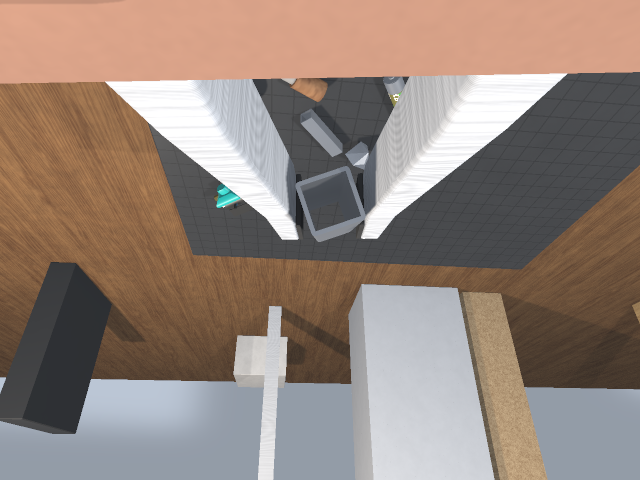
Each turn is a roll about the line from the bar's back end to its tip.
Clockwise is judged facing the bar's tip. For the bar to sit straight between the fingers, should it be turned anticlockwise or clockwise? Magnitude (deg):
18 degrees anticlockwise
